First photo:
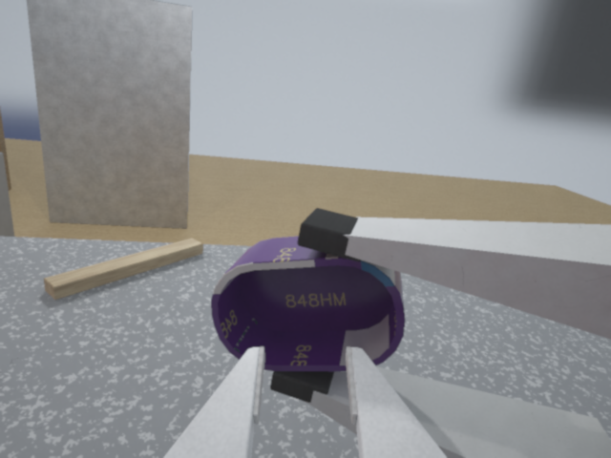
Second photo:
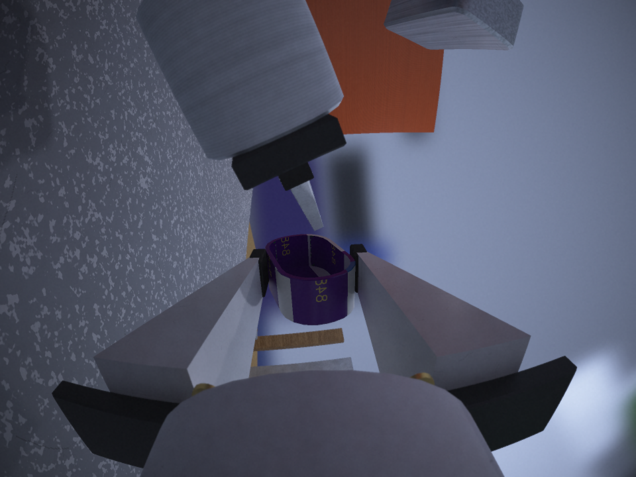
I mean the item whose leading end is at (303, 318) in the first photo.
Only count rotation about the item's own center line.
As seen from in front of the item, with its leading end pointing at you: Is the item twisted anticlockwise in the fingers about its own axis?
yes

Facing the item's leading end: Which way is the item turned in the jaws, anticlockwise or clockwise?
anticlockwise

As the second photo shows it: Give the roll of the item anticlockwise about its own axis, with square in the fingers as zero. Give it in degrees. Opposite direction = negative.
19

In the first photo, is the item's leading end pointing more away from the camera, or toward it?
toward

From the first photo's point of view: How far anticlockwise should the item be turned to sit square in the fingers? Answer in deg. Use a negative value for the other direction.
-19

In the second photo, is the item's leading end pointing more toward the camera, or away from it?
toward
